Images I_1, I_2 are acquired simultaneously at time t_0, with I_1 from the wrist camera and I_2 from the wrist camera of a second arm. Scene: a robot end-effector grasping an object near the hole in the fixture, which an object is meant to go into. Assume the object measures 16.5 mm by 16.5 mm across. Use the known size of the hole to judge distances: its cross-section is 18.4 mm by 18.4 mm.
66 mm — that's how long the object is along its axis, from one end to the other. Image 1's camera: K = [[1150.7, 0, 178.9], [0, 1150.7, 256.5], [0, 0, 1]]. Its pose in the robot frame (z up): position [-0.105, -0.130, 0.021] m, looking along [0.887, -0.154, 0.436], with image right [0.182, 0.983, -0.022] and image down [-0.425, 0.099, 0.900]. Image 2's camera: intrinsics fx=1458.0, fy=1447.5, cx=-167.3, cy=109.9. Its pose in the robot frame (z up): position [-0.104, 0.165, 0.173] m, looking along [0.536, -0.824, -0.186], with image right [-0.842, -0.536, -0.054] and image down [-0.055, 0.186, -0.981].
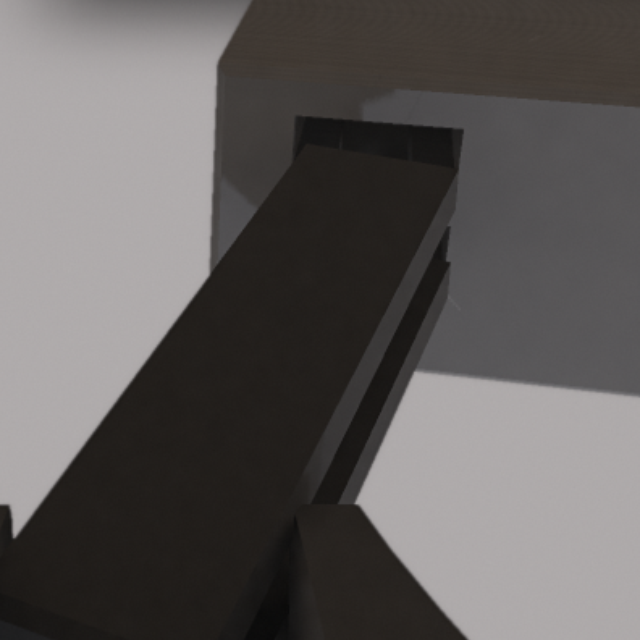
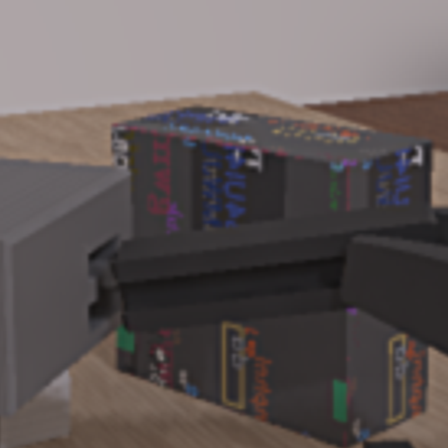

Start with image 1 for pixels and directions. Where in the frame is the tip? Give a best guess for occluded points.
[381, 216]

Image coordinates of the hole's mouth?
[370, 199]

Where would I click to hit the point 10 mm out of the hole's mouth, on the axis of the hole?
[367, 235]

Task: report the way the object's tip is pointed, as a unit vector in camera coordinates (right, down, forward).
[0.42, -0.53, 0.73]

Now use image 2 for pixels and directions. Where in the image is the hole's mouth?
[104, 283]

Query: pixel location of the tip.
[120, 286]

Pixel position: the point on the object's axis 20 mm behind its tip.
[212, 275]

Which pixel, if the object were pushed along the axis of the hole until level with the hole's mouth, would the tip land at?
[102, 284]

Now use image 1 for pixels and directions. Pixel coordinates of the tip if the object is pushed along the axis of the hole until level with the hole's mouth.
[382, 201]

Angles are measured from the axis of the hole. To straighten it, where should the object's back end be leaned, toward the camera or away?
It should be leaned toward the camera.

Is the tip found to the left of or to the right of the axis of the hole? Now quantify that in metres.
0.0013 m right

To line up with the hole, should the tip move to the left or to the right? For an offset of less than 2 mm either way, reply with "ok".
ok

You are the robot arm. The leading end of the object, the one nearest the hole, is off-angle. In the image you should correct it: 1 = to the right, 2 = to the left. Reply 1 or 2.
2

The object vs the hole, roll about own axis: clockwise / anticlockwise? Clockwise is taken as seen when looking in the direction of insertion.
anticlockwise

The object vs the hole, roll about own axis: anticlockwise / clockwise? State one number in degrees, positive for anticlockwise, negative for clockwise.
1.9

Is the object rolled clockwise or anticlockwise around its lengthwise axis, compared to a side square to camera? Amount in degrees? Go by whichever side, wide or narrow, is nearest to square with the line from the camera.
22.7° anticlockwise

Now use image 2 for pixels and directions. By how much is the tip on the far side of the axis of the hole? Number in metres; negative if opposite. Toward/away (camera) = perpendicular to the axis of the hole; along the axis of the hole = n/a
-0.0013

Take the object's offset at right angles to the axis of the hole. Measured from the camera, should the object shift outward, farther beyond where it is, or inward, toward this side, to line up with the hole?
Outward
